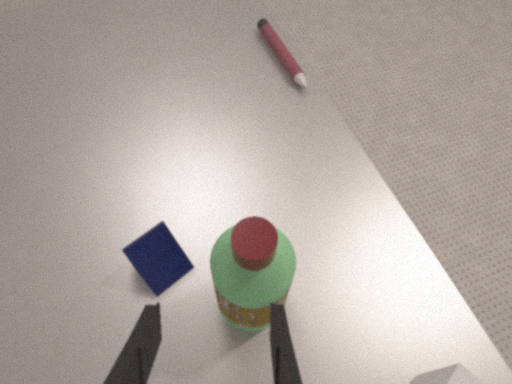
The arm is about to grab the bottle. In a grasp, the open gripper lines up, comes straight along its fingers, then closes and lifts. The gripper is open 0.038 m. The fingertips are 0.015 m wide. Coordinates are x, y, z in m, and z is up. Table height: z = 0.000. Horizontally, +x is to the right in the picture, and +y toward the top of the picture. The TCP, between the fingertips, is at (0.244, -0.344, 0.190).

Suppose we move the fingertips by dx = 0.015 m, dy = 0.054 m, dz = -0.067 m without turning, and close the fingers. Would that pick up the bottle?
No
